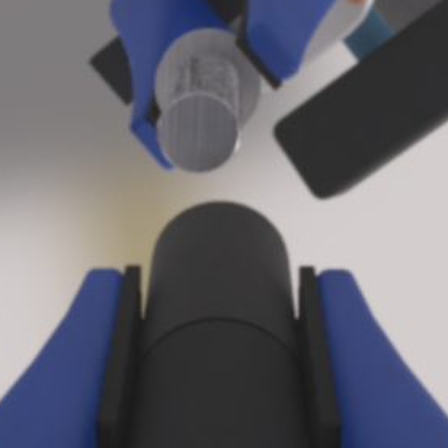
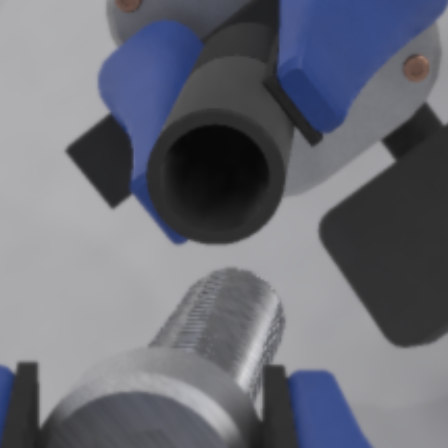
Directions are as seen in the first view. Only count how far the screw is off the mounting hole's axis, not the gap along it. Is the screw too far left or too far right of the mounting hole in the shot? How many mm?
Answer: Left, 3.4 mm
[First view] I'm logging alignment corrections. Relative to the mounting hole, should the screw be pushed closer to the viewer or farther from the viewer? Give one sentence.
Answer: It should be pushed farther from the viewer.
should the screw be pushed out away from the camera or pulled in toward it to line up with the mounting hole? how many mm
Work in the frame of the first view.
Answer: pushed out away from the camera, 10.2 mm
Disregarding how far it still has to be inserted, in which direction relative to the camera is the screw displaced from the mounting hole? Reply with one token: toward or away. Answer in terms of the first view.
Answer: toward
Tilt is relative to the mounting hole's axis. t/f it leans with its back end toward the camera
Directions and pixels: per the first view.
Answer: false
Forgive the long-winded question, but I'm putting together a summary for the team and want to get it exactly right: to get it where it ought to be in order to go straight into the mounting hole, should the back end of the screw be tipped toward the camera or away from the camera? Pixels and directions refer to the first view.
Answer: Toward
